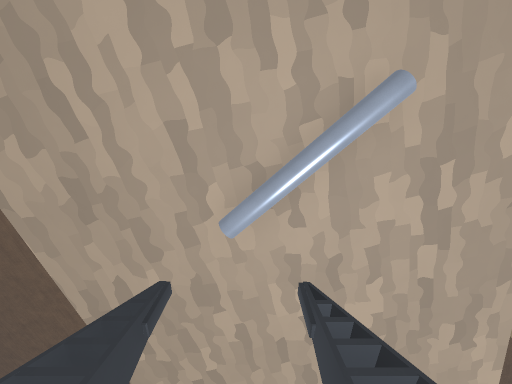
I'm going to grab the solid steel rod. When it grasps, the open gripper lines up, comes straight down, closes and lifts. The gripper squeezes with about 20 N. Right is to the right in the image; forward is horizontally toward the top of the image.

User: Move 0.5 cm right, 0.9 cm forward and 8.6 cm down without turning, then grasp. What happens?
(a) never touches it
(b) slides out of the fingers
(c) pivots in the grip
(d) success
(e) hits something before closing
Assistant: b

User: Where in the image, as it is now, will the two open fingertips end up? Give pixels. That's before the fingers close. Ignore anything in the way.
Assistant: (212, 211) and (284, 212)
